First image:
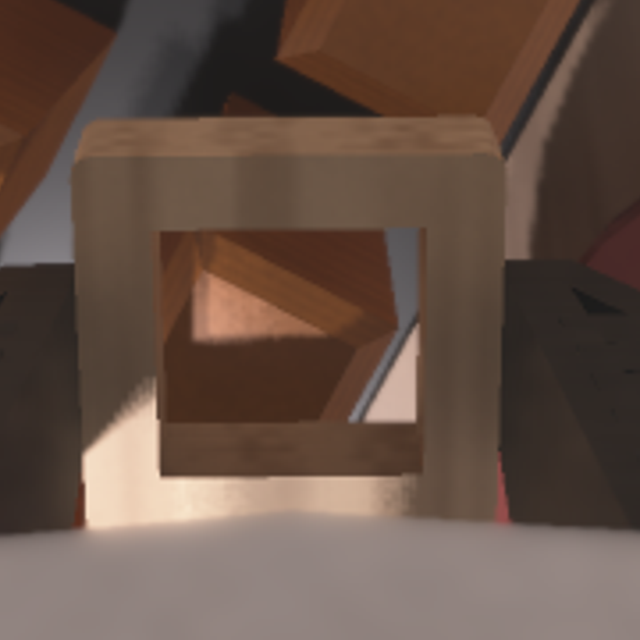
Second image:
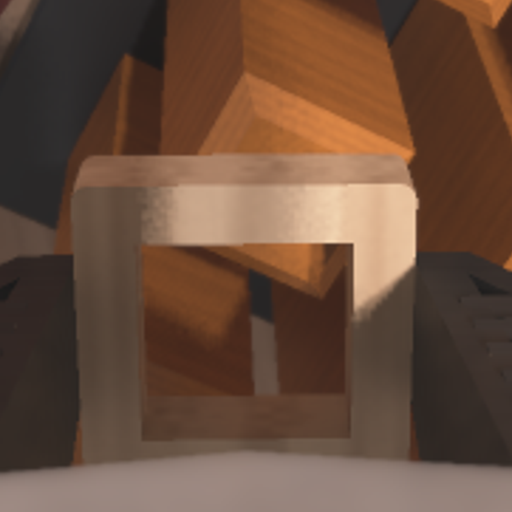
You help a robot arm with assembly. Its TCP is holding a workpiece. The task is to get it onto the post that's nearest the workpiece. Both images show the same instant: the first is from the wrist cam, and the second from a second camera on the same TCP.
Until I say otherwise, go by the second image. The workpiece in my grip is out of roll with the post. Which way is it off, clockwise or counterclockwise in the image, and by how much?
Counterclockwise, by 28°.
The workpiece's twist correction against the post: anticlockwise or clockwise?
The twist correction is clockwise.
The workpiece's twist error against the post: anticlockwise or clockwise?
The twist error is anticlockwise.
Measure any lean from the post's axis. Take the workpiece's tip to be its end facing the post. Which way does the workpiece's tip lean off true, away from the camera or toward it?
Away
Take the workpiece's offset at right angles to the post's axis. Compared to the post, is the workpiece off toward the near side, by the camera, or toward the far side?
Toward the far side, 6 mm.
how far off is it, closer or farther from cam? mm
farther, 6 mm
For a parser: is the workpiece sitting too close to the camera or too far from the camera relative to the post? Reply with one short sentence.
It is too far from the camera.
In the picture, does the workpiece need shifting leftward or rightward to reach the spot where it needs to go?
It needs shifting rightward.
